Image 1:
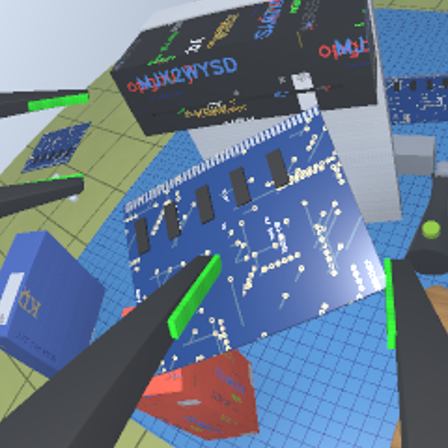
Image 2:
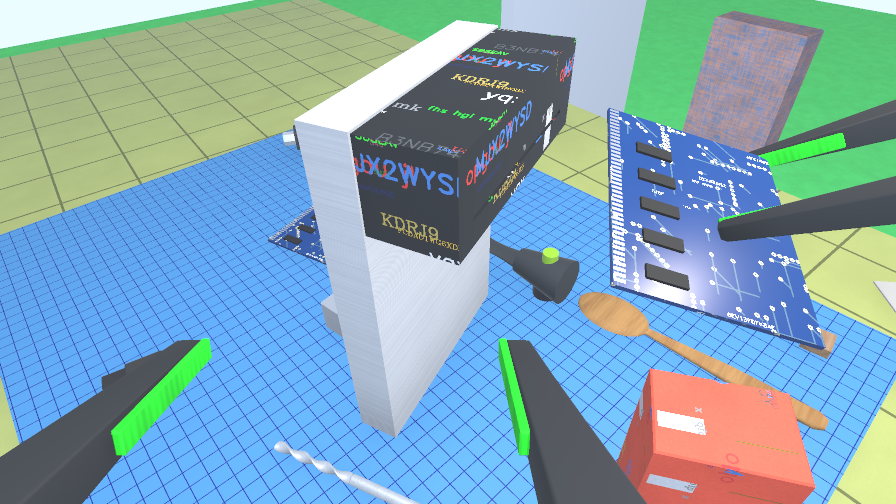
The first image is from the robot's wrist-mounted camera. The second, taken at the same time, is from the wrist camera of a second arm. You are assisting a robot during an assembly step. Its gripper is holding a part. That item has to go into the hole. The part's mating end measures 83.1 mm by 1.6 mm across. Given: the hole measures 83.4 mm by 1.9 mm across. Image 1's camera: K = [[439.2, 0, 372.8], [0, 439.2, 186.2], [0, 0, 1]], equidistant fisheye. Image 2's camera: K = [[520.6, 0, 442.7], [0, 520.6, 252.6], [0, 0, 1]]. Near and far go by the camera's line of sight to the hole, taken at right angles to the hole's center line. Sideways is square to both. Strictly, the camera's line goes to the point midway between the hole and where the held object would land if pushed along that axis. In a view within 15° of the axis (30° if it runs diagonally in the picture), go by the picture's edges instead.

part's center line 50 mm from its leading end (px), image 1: x=244, y=293
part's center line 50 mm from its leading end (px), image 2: x=749, y=227
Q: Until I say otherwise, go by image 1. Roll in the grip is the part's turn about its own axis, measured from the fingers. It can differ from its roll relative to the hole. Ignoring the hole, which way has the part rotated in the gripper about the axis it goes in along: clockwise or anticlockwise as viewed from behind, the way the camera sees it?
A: anticlockwise
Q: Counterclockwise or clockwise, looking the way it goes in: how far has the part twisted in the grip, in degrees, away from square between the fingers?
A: counterclockwise, 13 degrees
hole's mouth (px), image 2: x=523, y=156
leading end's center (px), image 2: x=609, y=183
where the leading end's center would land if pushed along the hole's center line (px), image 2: x=519, y=163
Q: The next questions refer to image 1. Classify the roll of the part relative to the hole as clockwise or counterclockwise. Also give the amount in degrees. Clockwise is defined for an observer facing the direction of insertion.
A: counterclockwise, 8 degrees
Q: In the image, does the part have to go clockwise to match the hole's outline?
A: Yes.
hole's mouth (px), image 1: x=239, y=100
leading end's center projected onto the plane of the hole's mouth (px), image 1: x=231, y=103
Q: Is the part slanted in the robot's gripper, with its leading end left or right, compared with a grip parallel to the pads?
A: left
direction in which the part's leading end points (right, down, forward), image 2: [-0.96, -0.28, -0.06]
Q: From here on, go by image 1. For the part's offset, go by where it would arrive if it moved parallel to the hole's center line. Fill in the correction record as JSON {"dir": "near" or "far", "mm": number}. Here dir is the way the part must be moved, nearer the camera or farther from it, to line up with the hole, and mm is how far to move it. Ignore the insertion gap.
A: {"dir": "near", "mm": 2.9}
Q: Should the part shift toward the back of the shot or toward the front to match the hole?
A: Toward the front
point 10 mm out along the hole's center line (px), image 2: x=550, y=162
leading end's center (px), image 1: x=211, y=158
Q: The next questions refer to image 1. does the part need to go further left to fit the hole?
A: no
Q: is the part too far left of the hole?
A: yes
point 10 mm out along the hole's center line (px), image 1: x=233, y=116
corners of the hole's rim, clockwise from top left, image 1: x=155, y=113, x=338, y=84, x=339, y=88, x=156, y=116
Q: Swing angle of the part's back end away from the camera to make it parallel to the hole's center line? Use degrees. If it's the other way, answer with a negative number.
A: -3
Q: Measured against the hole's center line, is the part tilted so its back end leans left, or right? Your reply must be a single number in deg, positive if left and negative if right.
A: -25
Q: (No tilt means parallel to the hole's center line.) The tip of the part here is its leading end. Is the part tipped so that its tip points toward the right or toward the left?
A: Its tip points toward the left.
